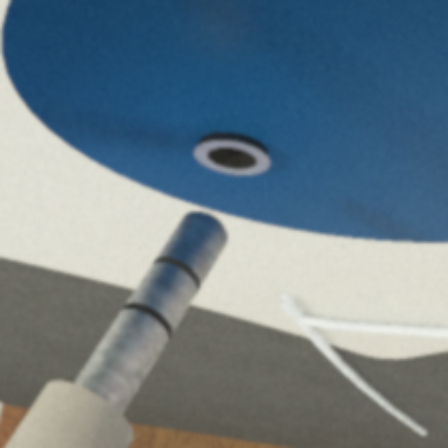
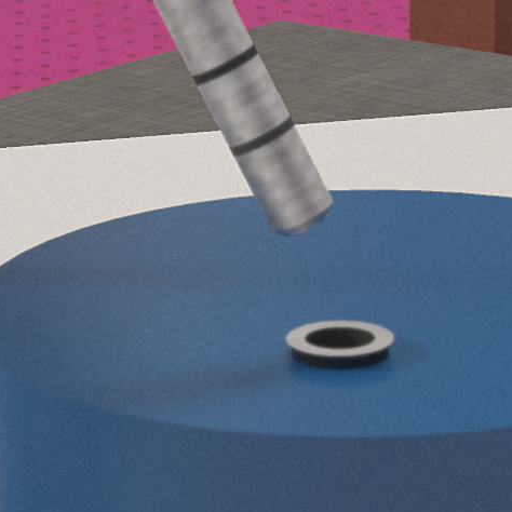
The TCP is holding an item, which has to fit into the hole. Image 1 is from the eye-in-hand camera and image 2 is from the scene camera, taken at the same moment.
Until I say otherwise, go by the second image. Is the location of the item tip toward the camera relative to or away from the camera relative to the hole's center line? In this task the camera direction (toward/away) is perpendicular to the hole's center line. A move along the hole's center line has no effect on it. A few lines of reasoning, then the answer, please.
The second image: tip at (307, 224), hole at (339, 338)
The first image: tip at (208, 224), hole at (232, 158)
Let g be the gap along the axis, d the offset away from the second image's camera, and s the offset to the right in the second image
s ≈ -3.0 mm
In the second image it looks 10.7 mm out along the axis: 0.95 g + 0.32 d = 10.7
In the first image it looks 8.8 mm out along the axis: 0.9 g - 0.35 d + 0.25 s = 8.8
Solving: g = 11.0 mm, d = 0.9 mm
=> away
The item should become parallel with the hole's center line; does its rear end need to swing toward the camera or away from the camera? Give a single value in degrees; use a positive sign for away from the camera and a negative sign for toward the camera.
-5
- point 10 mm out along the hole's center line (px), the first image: (222, 227)
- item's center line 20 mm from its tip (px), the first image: (133, 343)
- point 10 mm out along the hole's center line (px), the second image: (339, 237)
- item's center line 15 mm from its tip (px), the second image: (234, 83)
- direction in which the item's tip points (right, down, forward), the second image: [0.47, 0.86, 0.19]
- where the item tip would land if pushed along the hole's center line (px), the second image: (308, 335)
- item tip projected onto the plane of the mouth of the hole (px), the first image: (219, 147)
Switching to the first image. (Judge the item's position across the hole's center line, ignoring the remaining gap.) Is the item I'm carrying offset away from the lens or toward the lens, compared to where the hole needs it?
It's offset toward the lens.
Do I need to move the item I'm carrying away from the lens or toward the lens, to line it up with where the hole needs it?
I need to move it away from the lens.
